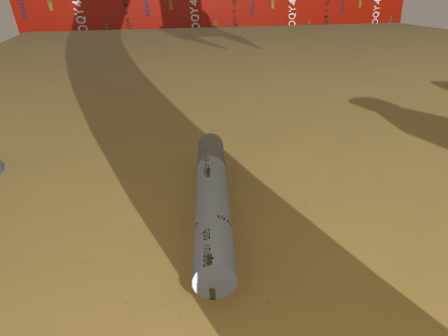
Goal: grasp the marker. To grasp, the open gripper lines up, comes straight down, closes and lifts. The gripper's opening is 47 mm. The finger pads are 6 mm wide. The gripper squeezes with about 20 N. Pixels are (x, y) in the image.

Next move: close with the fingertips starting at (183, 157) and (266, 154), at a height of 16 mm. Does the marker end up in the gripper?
No
